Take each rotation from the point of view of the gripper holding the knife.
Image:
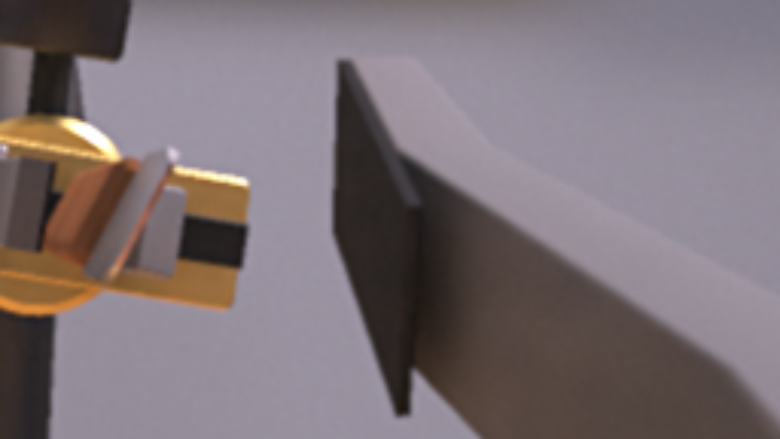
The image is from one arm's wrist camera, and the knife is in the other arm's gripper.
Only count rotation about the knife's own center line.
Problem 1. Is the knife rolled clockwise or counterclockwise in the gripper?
Counterclockwise

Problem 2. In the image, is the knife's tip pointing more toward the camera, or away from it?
Toward
